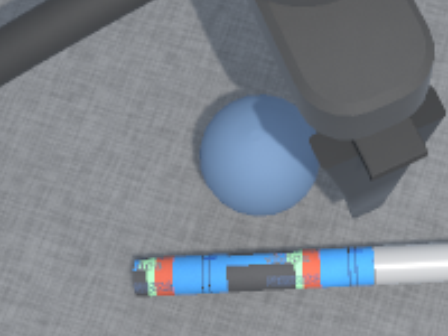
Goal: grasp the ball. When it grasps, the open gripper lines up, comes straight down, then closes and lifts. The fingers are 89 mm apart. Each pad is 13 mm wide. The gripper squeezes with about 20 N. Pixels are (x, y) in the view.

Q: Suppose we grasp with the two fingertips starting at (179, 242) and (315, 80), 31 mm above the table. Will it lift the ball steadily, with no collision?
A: Yes
